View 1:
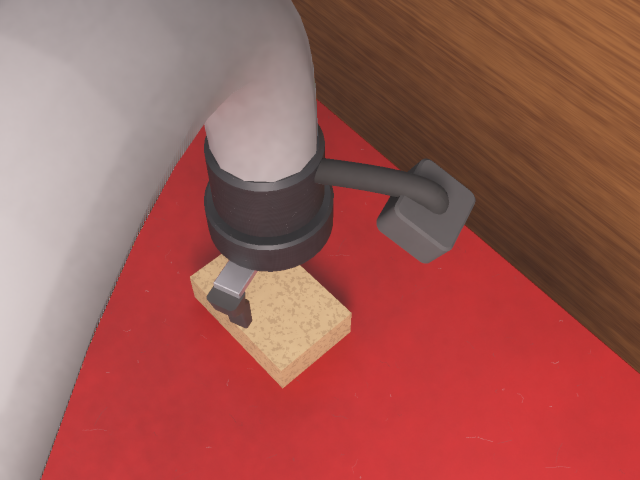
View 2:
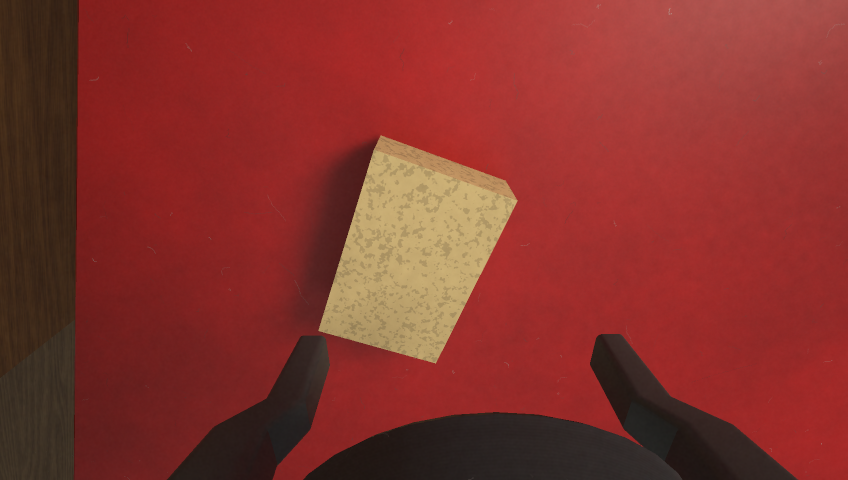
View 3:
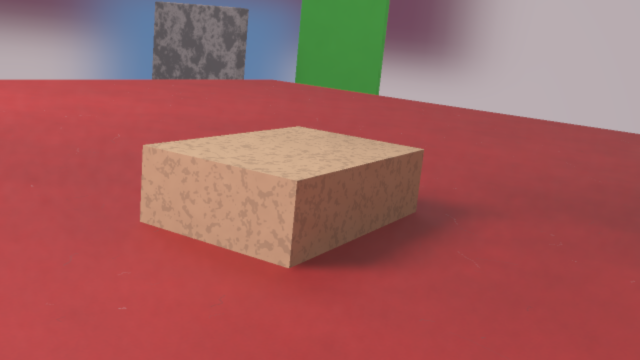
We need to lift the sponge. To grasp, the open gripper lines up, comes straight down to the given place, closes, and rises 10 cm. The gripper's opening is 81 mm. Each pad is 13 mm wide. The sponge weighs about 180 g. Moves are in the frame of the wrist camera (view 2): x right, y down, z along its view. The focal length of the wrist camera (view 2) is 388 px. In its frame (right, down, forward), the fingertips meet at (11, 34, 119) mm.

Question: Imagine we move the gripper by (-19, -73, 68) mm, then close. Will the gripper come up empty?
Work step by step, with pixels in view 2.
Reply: Open fingertips: (324, 159) and (492, 158)
Their height above the table: 16 mm
Way in: clear.
The fingers overlap it by 14 mm from their tips.
They meet a corner or a slope.
That's too steep for friction to hold.
Answer: Yes.
